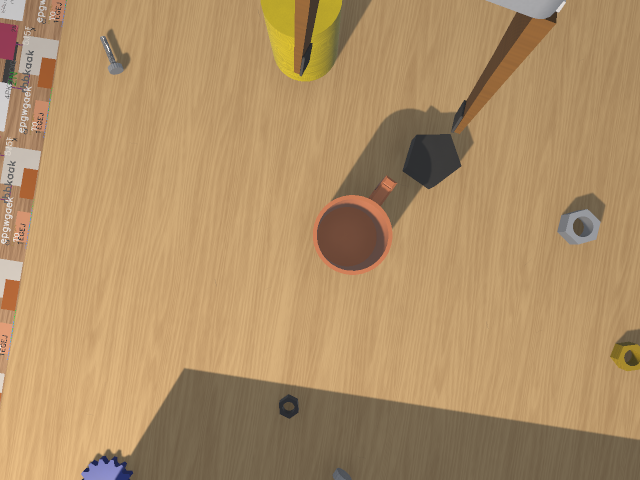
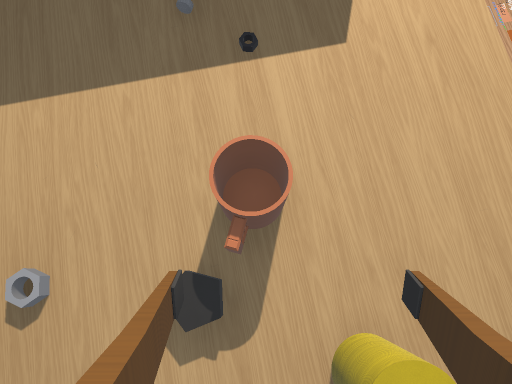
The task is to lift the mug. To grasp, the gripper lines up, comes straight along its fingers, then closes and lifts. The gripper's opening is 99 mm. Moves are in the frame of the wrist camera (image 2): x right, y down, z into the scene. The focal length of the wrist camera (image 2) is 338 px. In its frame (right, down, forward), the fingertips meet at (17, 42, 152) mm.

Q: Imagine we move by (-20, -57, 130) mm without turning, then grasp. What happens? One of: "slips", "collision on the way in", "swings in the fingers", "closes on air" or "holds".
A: holds

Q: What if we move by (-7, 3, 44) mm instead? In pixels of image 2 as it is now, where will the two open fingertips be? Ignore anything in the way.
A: (188, 268) and (358, 268)

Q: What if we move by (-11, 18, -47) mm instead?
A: (114, 383) and (433, 383)

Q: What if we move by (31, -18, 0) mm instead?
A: (251, 244) and (471, 244)

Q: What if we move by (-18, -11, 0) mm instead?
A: (143, 260) and (363, 260)

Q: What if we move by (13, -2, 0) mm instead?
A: (211, 279) and (431, 279)

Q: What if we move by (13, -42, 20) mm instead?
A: (217, 190) and (411, 190)

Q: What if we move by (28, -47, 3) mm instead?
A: (246, 179) and (462, 179)

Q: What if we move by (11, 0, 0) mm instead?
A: (207, 284) and (427, 284)
